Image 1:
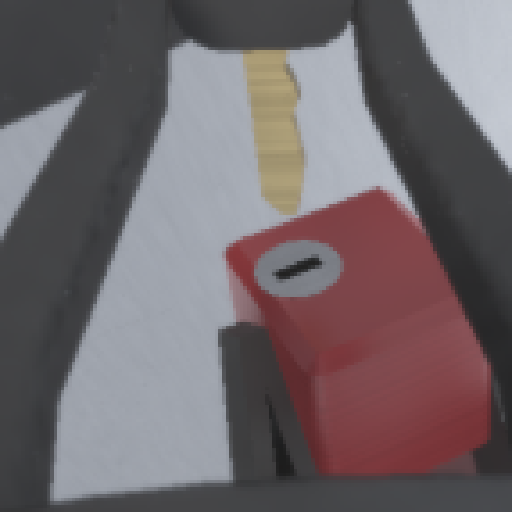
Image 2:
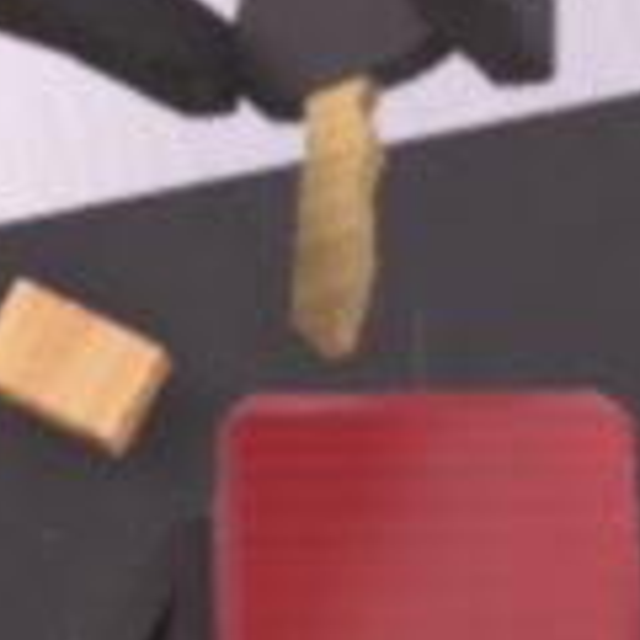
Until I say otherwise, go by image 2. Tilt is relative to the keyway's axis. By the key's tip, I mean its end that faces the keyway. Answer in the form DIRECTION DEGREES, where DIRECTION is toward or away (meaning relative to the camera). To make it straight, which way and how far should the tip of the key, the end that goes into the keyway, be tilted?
away 7.0

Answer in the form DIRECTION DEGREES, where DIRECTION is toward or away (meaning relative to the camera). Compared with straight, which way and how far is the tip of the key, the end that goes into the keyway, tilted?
toward 7.0

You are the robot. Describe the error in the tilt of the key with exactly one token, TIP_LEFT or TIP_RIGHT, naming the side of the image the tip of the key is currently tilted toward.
TIP_LEFT
